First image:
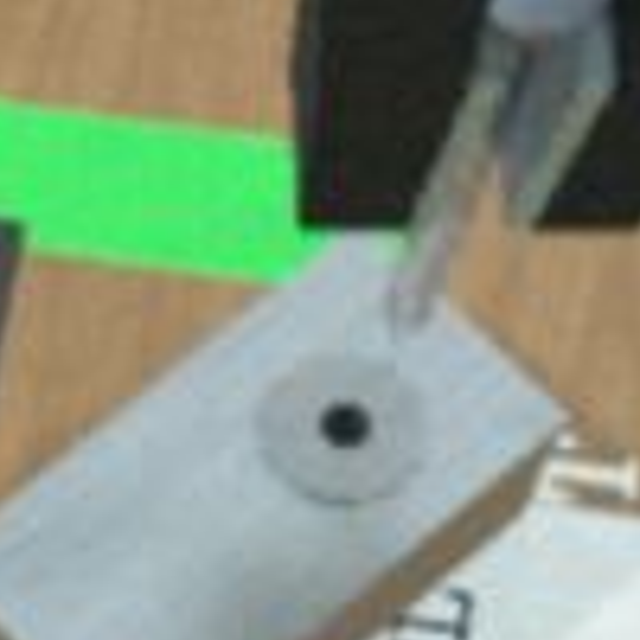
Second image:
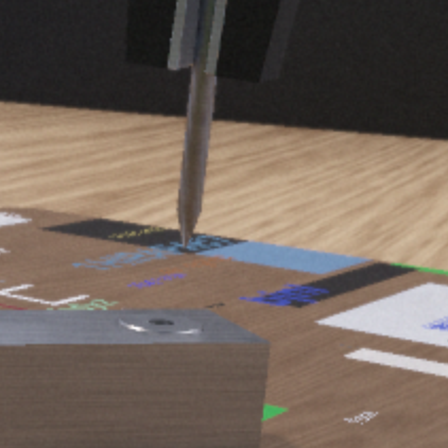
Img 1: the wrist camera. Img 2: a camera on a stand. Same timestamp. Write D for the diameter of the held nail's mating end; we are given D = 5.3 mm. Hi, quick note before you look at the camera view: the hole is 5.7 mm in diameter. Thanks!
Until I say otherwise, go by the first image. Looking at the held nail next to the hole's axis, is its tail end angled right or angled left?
right
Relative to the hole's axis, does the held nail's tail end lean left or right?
right
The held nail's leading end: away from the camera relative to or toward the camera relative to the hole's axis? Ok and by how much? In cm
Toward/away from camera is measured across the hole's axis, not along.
away, 0.2 cm
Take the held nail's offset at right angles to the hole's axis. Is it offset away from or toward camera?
Away
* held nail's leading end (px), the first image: (394, 338)
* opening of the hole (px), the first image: (346, 425)
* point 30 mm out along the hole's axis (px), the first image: (378, 291)
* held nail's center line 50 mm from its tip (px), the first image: (496, 66)
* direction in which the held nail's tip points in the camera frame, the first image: [0.04, 0.27, 0.96]
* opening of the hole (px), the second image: (161, 322)
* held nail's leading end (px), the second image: (184, 247)
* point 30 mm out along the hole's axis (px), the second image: (173, 185)
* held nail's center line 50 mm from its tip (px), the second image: (211, 11)
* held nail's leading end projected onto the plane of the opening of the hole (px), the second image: (177, 323)
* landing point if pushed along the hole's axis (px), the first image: (375, 411)
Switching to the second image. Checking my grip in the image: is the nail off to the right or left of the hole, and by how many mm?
Right, 4 mm
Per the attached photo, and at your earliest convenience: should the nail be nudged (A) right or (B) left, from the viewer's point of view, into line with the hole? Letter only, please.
B
